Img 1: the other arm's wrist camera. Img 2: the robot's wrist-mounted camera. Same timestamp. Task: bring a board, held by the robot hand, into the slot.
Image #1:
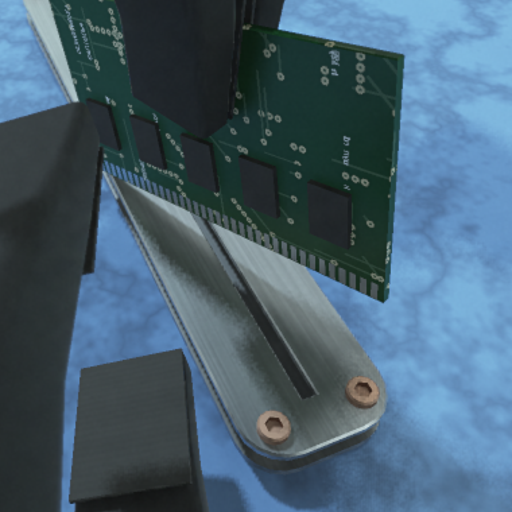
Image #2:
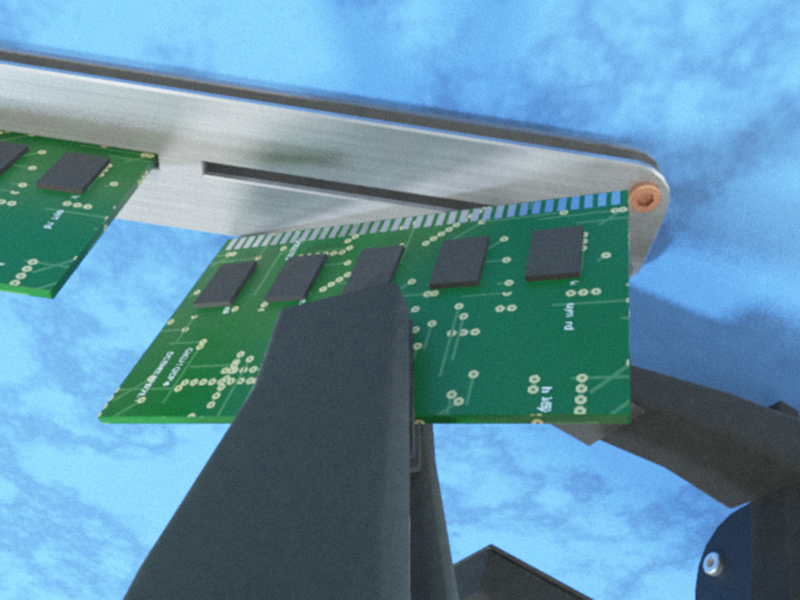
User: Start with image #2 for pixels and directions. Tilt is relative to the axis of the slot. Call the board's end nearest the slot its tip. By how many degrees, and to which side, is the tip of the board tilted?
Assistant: 10° to the right
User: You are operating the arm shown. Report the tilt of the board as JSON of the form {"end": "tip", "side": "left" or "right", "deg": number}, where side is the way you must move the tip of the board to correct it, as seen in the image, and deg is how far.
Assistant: {"end": "tip", "side": "left", "deg": 10}
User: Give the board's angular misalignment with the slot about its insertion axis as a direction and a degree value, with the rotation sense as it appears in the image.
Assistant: anticlockwise 25 deg
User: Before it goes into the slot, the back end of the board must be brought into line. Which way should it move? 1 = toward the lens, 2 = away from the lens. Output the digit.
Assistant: 1
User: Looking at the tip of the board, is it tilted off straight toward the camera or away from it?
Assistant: Toward
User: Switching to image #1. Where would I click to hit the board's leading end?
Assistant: (218, 222)
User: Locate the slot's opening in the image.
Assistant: (218, 245)
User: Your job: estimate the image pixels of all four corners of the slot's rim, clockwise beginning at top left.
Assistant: (149, 142), (160, 139), (315, 391), (301, 396)
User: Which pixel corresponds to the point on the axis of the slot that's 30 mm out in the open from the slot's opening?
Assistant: (220, 134)
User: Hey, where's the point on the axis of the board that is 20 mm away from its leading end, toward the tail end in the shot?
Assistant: (204, 140)
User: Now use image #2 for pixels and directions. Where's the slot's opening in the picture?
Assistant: (409, 200)
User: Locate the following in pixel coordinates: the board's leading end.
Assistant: (405, 220)
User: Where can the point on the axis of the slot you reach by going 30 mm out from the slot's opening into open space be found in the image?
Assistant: (396, 306)
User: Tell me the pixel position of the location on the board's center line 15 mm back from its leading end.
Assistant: (383, 274)
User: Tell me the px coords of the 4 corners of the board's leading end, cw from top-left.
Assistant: (234, 237), (617, 190), (618, 198), (238, 244)
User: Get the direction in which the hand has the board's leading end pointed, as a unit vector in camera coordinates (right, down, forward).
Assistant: [0.24, -0.65, 0.72]
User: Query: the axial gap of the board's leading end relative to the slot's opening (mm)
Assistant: 6.8 mm
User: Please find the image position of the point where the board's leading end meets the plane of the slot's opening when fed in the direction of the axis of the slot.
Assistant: (408, 200)
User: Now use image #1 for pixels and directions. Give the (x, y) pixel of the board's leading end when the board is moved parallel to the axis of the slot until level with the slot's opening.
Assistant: (217, 244)
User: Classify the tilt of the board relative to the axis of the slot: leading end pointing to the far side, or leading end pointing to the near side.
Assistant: Near side
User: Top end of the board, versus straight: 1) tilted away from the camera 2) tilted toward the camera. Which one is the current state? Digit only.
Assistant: 1
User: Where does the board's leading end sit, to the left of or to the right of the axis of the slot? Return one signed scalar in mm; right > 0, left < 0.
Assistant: -0.1
